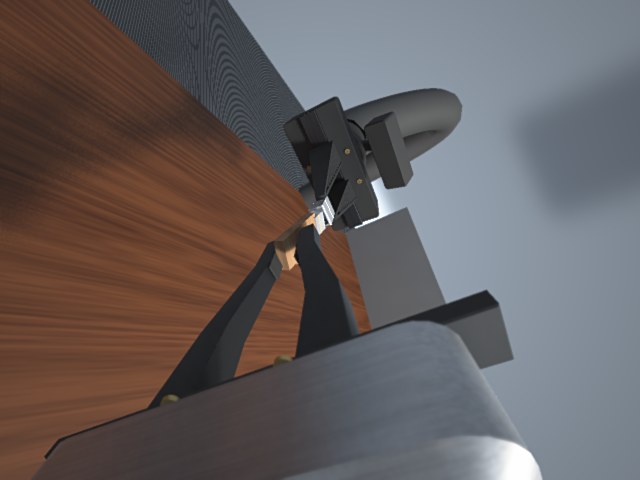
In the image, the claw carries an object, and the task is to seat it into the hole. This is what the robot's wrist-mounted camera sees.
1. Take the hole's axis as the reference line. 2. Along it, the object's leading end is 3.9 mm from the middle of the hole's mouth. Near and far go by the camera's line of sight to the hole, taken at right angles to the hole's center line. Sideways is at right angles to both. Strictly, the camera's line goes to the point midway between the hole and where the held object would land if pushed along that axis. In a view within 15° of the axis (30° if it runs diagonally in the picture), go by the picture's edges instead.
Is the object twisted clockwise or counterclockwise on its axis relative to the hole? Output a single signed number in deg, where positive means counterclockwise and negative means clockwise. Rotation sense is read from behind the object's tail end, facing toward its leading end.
-14
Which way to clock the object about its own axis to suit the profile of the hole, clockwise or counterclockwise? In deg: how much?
Counterclockwise, 14°
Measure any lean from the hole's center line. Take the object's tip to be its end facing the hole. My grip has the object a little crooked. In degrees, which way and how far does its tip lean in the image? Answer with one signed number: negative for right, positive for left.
-12°
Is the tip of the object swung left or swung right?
It's swung right.
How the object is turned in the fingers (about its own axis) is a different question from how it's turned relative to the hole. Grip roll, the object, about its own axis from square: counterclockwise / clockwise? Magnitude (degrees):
Clockwise, 17°
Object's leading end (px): [318, 219]
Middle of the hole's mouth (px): [319, 217]
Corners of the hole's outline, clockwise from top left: [310, 211], [321, 207], [328, 223], [317, 227]
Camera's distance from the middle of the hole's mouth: 21.3 cm
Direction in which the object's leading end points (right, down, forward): [0.36, -0.42, 0.83]
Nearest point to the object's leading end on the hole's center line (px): [318, 219]
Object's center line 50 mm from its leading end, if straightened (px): [304, 253]
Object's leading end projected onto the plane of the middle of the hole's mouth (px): [319, 217]
